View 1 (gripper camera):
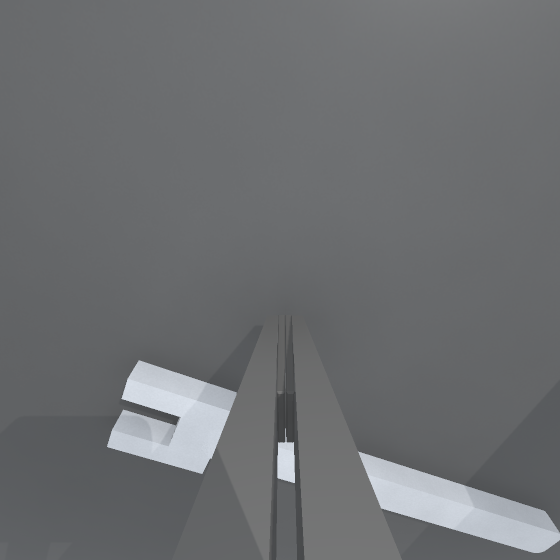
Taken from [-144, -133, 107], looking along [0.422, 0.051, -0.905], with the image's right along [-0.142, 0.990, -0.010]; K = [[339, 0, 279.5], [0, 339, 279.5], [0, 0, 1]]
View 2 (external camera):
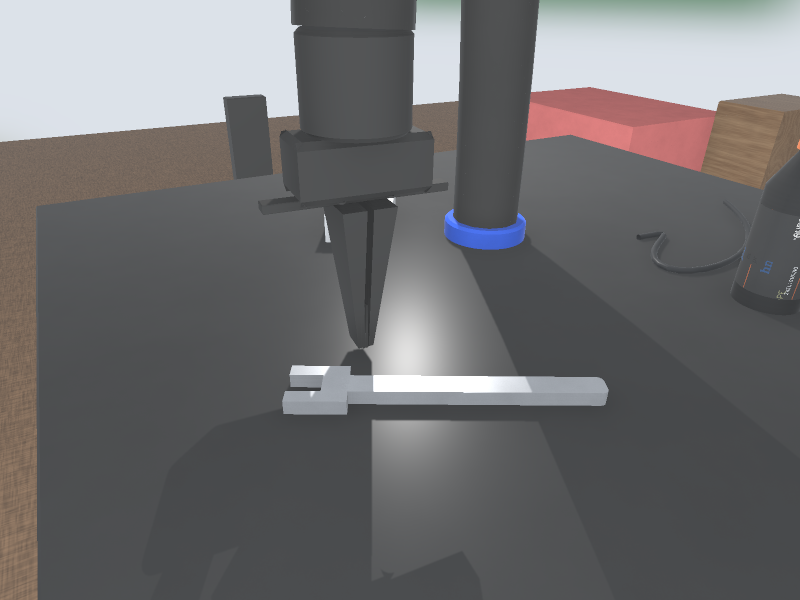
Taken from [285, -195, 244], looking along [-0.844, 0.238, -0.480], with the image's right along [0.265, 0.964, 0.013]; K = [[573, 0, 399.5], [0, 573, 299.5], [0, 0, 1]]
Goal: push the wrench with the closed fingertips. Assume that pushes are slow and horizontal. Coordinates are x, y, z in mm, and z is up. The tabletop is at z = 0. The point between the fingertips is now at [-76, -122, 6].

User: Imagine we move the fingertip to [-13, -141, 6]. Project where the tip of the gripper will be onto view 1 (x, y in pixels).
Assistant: [222, 451]

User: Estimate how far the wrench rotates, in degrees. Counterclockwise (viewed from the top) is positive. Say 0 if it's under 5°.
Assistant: 14
